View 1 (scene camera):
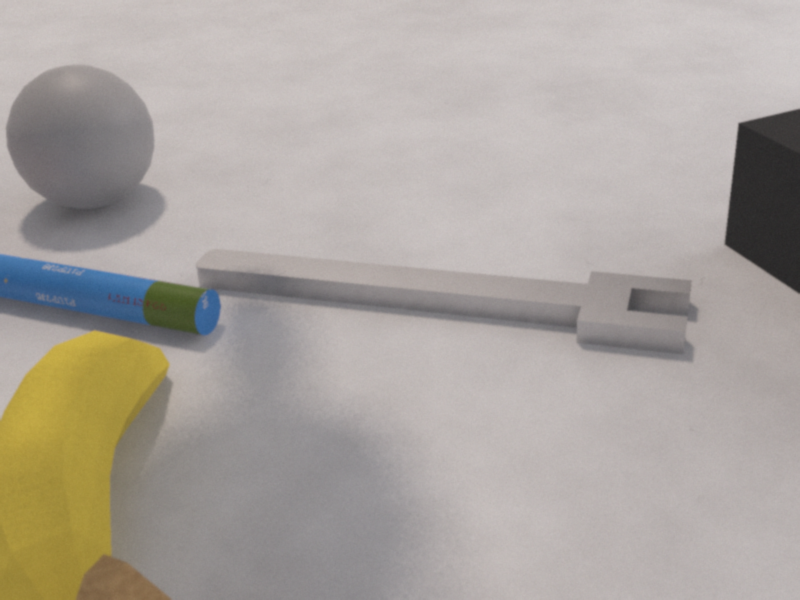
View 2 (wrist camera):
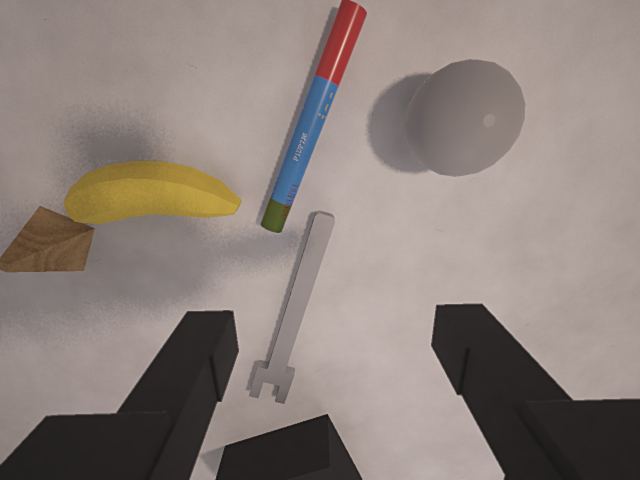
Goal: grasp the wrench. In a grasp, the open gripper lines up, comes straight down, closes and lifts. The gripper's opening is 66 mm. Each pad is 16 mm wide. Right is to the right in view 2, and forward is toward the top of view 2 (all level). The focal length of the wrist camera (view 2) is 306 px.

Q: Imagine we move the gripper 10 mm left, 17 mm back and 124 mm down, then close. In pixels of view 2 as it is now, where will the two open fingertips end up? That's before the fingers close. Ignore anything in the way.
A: (266, 244) and (356, 242)

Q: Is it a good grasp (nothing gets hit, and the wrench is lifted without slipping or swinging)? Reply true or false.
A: true

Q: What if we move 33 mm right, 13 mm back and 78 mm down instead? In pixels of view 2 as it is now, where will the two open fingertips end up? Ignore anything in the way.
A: (325, 267) and (437, 264)

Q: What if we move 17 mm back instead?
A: (241, 370) and (427, 365)

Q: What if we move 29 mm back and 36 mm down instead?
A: (260, 335) and (398, 331)

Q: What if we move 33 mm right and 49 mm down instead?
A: (328, 267) and (464, 264)

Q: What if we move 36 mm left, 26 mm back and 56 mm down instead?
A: (199, 306) and (322, 303)

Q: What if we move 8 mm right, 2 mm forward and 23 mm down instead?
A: (269, 290) and (432, 286)

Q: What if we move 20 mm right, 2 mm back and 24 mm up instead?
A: (290, 392) and (539, 385)
